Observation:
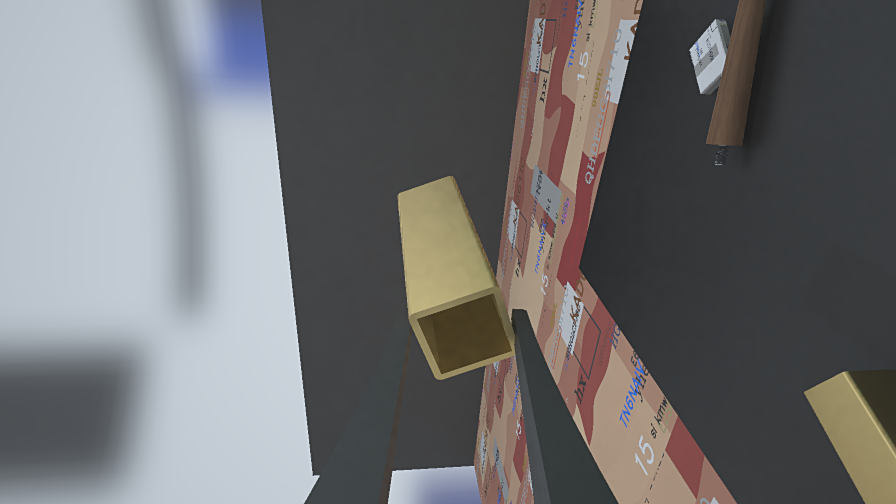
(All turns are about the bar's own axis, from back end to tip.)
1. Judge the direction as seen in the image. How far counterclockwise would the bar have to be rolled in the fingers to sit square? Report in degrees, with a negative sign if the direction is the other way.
-19.5
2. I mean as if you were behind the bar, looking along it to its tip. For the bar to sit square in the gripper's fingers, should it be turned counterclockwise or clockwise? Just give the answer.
clockwise
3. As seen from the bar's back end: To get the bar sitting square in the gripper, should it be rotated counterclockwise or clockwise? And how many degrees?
19.5° clockwise
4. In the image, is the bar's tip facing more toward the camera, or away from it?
away
